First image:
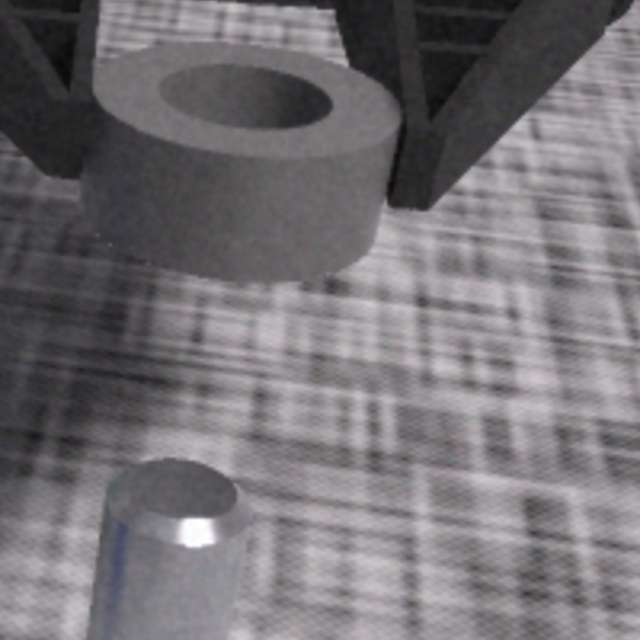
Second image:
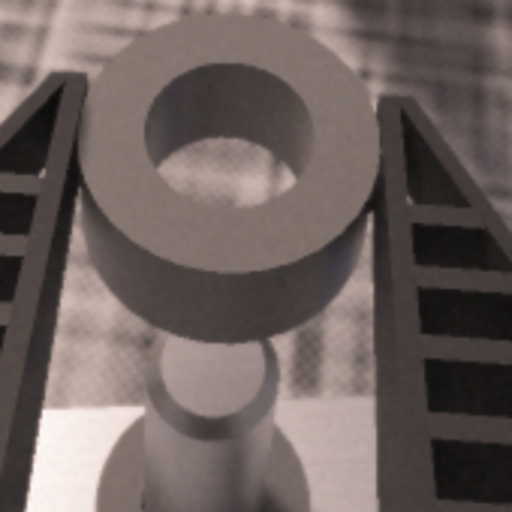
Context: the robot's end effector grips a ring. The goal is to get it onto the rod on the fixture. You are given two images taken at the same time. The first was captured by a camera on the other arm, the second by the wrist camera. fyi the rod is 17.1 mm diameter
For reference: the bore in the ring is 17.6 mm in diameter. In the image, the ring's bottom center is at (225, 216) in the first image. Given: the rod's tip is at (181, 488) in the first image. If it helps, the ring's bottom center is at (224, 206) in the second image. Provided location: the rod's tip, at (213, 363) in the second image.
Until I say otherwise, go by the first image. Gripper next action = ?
It's lined up and straight, so guide it straight on.
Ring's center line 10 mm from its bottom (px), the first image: (239, 128)
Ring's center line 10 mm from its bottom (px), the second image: (228, 152)
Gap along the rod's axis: 35 mm
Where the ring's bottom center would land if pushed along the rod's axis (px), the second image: (213, 364)
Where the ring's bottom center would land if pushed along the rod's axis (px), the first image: (180, 488)
